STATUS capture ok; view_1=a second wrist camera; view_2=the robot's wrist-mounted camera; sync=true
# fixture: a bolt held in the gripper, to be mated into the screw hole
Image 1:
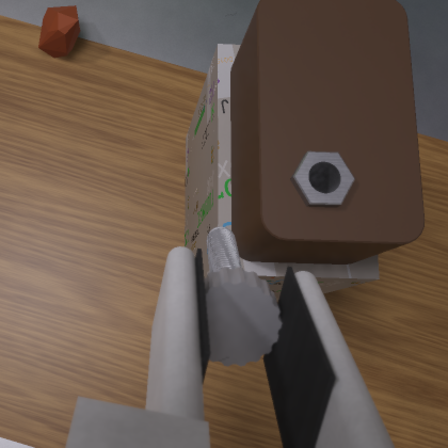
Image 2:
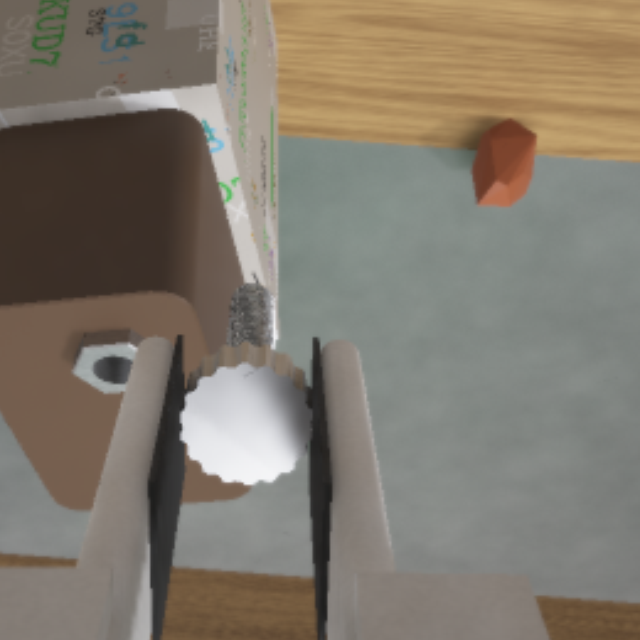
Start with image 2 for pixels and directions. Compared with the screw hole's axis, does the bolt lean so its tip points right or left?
Right
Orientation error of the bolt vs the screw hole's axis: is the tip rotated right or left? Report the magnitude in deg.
3 degrees right
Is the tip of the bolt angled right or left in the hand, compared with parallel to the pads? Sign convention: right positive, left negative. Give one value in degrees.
0
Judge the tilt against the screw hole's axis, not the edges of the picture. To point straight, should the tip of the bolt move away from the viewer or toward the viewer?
toward
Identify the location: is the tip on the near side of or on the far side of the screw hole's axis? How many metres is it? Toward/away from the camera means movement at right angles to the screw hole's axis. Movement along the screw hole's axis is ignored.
0.026 m to the near side
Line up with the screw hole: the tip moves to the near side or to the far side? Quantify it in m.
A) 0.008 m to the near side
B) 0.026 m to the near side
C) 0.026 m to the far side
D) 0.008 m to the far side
C
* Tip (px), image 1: [220, 239]
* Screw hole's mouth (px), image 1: [324, 177]
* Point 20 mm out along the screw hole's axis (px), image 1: [347, 158]
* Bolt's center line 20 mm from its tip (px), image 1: [225, 268]
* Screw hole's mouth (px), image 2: [116, 370]
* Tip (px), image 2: [252, 302]
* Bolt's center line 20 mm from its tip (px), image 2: [250, 346]
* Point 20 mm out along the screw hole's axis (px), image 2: [107, 457]
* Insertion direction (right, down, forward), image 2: [0.00, -0.79, 0.61]
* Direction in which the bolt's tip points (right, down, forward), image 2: [0.00, -0.38, 0.92]
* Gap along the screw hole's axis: 0.002 m
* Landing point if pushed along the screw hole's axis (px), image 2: [252, 294]
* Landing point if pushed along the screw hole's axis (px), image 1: [219, 240]
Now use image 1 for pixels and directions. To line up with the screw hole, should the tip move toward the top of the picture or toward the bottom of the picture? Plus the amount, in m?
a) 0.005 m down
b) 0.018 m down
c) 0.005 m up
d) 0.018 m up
d
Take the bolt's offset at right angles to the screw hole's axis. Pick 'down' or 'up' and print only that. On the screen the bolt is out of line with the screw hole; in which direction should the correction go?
up
